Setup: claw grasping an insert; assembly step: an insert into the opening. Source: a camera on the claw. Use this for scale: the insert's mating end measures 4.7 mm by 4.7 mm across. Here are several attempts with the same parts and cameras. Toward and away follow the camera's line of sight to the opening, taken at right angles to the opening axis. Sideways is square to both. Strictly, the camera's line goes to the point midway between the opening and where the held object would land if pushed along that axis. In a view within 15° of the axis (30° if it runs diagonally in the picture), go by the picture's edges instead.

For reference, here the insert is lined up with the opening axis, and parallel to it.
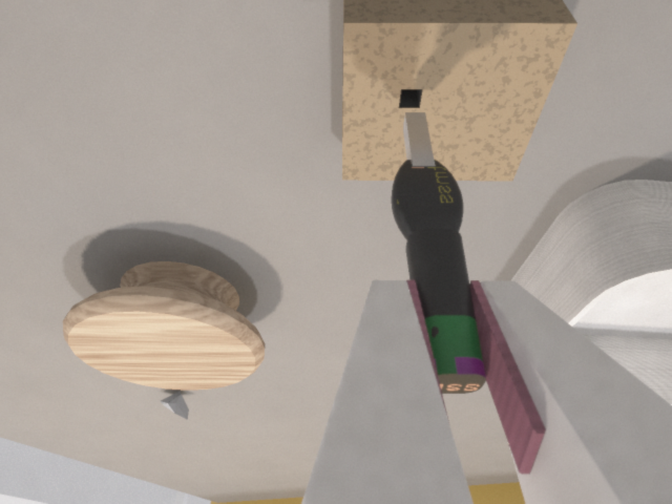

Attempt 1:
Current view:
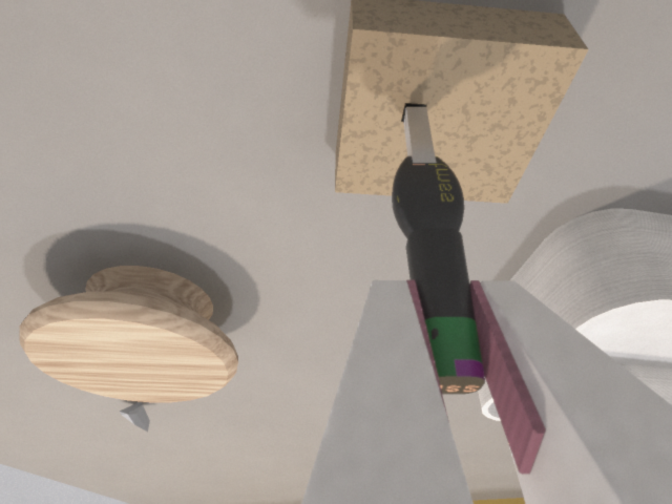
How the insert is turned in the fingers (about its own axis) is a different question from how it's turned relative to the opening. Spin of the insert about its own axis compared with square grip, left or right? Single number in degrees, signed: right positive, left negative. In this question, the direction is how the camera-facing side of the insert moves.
0

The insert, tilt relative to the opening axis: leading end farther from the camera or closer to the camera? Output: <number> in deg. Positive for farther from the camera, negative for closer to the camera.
-3

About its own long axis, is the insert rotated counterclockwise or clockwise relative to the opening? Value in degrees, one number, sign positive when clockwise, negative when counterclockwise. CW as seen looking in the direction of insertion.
-5

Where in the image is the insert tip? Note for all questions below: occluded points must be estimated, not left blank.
(414, 114)

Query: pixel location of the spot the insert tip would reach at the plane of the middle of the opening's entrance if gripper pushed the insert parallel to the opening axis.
(413, 108)

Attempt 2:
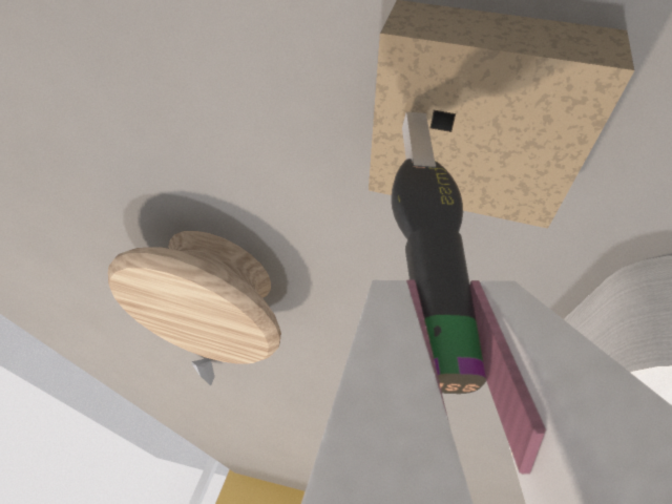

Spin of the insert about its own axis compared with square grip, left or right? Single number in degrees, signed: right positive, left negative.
6

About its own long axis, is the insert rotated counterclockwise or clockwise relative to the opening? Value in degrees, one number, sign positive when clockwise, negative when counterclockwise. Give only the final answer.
6

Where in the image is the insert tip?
(413, 120)

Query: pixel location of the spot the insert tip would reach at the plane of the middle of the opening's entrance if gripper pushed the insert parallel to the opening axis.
(415, 114)

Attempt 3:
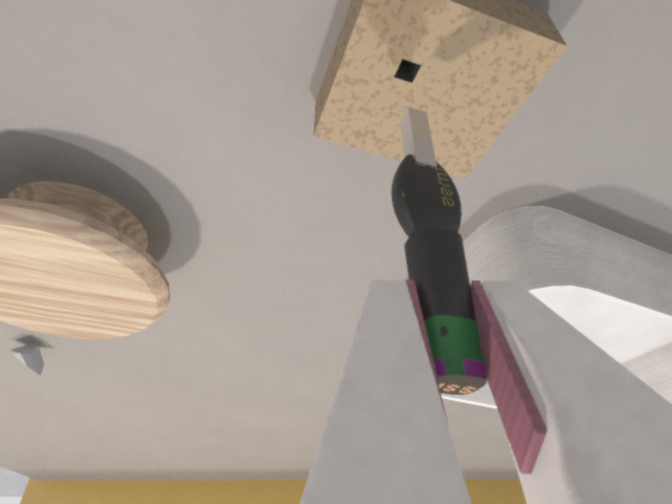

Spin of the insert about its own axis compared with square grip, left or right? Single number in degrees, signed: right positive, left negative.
17

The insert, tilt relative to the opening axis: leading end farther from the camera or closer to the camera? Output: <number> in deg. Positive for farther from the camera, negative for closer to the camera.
-1

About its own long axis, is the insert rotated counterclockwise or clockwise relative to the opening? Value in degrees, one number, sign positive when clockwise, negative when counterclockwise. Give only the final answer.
-2

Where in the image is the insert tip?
(413, 116)

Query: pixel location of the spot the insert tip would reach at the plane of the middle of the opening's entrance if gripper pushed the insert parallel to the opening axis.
(406, 76)

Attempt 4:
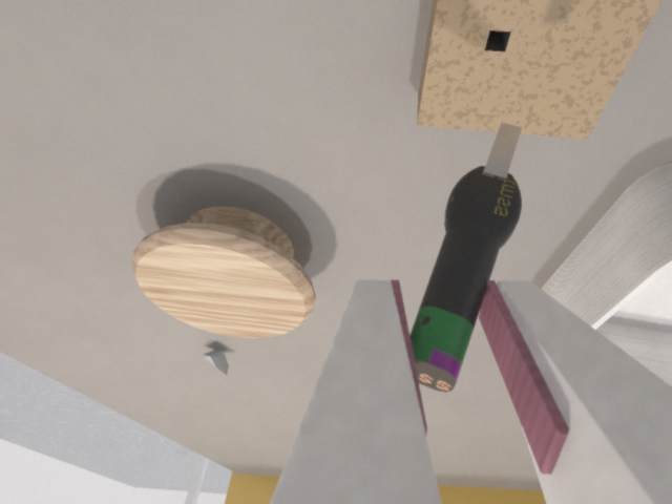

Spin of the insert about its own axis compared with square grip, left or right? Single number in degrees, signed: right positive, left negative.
0

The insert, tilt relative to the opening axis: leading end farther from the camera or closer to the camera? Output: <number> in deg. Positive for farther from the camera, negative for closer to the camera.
7

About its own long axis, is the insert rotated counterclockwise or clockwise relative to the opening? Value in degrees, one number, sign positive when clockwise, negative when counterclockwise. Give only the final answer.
0

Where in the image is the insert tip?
(508, 132)

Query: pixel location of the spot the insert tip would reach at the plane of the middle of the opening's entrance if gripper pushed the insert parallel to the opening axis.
(498, 69)

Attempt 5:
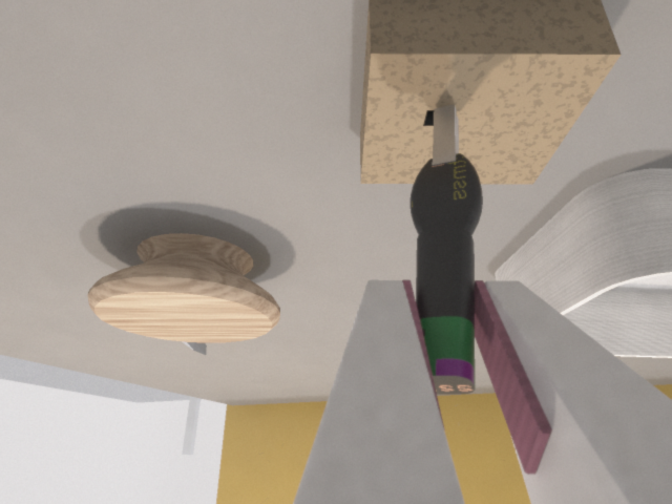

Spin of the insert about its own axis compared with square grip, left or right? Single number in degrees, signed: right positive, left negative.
-22

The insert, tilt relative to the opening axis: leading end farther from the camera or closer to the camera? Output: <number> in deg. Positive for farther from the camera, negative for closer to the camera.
11

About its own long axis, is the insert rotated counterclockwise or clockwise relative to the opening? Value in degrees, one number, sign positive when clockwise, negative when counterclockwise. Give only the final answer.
-23

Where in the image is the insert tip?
(446, 114)

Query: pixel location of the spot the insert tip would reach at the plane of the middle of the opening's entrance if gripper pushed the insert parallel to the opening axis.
(445, 110)

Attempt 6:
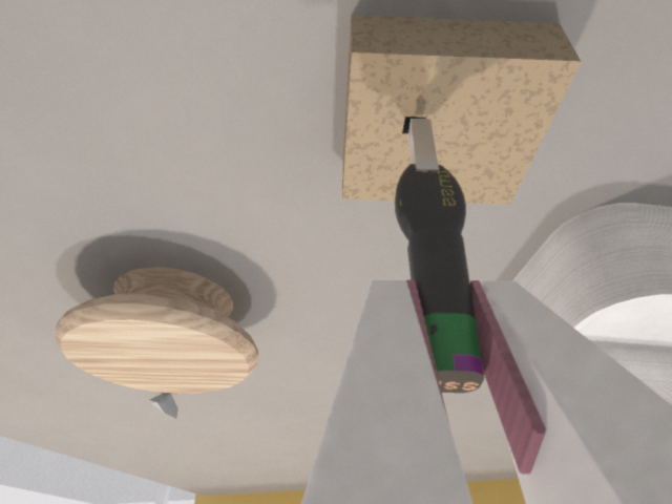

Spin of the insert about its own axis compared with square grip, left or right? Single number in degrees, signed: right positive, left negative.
0

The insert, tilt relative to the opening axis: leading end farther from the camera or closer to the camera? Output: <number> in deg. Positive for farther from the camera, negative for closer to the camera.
3

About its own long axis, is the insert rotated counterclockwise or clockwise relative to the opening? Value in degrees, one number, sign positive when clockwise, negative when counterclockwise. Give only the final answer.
-2

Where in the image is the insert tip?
(419, 126)

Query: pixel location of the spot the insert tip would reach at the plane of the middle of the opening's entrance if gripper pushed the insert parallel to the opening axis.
(417, 115)

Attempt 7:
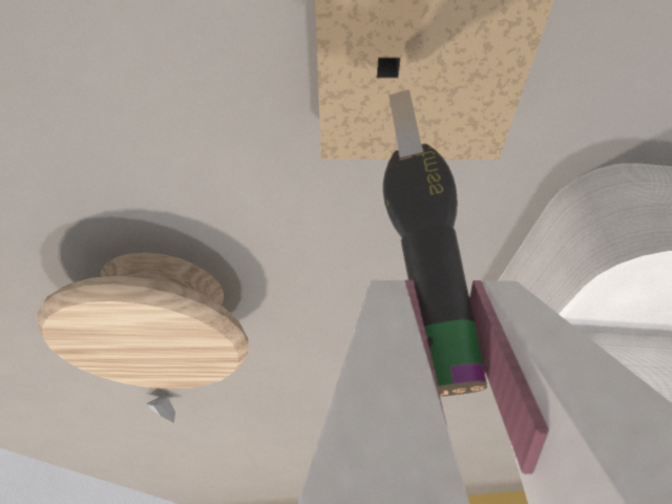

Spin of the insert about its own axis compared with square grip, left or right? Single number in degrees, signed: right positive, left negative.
-17

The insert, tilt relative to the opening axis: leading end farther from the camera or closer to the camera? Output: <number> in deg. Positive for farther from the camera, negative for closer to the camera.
-9

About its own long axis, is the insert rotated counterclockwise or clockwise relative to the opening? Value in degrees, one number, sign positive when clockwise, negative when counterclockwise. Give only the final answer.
-17

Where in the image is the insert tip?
(400, 99)

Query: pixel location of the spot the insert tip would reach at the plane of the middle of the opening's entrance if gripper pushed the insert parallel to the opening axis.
(397, 74)
